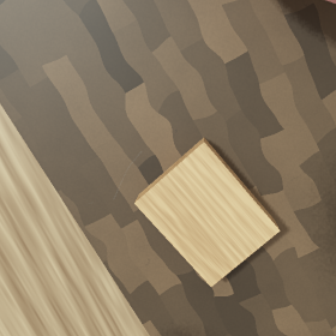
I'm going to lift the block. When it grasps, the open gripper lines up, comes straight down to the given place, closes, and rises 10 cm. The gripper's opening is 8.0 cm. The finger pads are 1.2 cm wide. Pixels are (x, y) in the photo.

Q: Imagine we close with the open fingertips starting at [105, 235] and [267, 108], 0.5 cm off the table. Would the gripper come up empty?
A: No.
